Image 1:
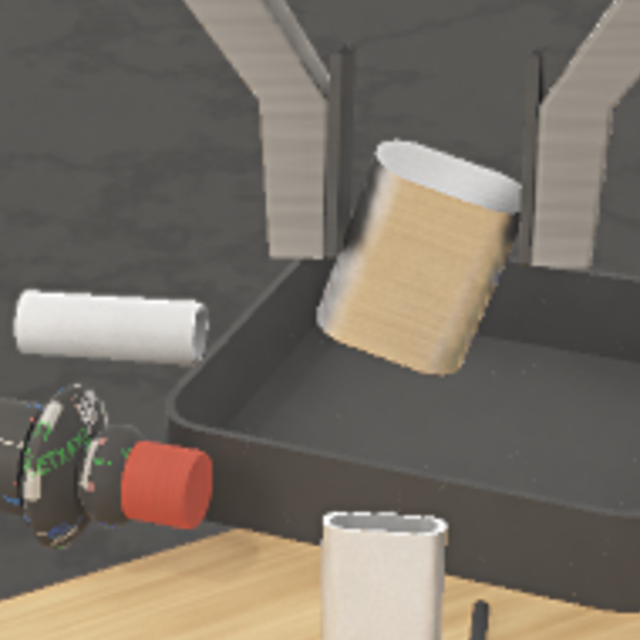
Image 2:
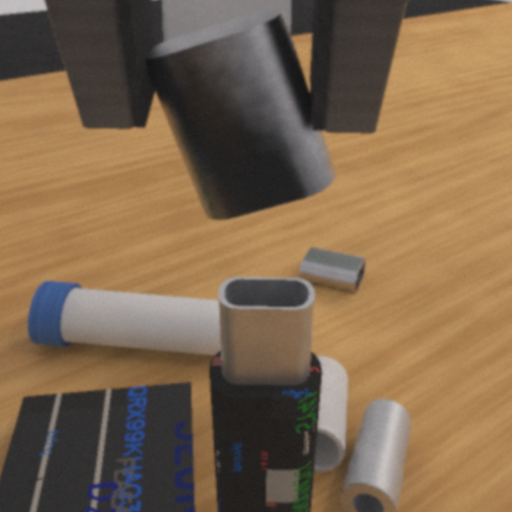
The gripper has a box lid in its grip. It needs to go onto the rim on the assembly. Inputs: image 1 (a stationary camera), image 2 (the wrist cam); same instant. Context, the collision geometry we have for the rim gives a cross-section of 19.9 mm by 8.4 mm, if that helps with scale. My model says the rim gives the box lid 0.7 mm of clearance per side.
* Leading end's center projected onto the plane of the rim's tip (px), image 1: (384, 514)
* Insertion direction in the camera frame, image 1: [0.03, 0.94, 0.34]
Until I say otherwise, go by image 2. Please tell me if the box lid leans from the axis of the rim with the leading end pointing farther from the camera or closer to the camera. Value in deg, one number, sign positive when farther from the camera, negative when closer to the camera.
-14
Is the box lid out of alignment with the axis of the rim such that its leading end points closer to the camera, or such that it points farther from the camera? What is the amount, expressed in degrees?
Closer, 14°
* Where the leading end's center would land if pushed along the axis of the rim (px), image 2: (268, 308)
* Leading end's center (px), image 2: (270, 192)
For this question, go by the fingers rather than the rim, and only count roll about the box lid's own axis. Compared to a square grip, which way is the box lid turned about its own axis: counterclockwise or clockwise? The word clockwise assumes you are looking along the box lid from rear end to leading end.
Clockwise
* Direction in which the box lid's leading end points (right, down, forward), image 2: [0.31, 0.90, 0.31]
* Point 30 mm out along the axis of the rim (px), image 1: (388, 345)
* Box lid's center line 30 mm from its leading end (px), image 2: (212, 34)
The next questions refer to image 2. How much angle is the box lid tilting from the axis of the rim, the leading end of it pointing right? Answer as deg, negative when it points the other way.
19
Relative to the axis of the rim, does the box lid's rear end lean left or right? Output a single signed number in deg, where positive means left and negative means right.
19
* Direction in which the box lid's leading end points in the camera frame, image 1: [-0.23, 0.77, 0.60]
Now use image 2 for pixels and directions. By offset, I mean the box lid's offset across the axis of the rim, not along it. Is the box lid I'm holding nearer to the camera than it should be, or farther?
It's nearer than it should be.
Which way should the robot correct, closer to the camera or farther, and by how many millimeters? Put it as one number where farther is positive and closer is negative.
+4 mm
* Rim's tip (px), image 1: (384, 522)
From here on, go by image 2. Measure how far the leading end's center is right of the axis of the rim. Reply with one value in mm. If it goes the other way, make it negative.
0
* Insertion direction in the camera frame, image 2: [-0.02, 0.84, 0.54]
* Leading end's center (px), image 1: (388, 338)
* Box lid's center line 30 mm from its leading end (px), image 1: (452, 177)
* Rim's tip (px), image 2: (266, 292)
